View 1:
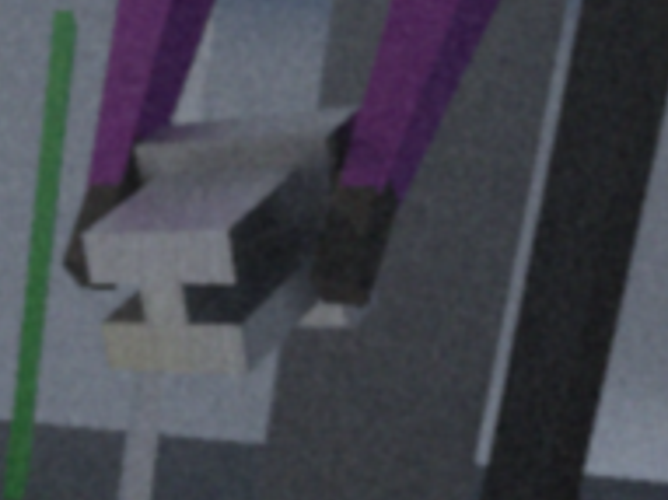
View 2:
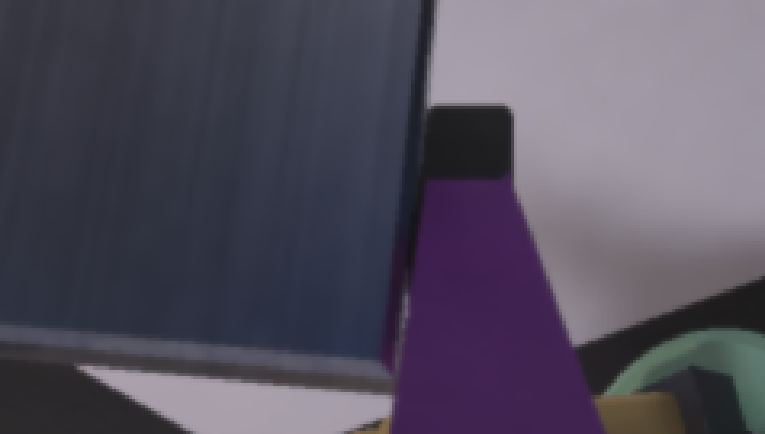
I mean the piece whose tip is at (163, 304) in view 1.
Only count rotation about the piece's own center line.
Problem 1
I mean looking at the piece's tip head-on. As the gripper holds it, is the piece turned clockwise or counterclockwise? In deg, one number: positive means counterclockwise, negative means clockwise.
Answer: 5
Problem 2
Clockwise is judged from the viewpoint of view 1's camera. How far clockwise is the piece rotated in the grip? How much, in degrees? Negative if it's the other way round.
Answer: -5
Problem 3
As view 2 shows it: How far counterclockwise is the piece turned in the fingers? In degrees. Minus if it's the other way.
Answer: -5
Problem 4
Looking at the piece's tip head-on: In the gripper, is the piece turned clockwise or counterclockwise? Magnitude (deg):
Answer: 5° counterclockwise
